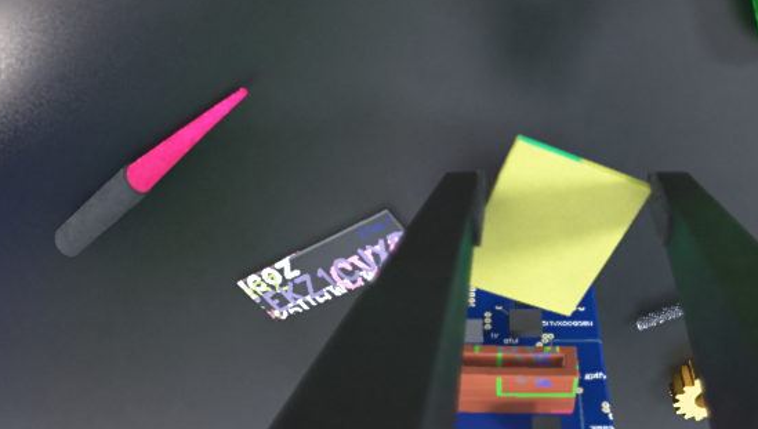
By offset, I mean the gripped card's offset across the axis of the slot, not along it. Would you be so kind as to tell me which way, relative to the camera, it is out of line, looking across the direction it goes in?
Toward the camera

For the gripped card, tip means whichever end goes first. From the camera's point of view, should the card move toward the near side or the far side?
Toward the far side.

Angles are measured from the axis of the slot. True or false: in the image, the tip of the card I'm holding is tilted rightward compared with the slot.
False

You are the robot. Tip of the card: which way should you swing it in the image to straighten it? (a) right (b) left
a

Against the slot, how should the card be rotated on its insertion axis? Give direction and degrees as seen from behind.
Anticlockwise 2°

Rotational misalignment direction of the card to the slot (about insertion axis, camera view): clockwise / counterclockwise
clockwise

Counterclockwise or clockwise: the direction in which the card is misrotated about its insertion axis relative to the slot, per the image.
clockwise
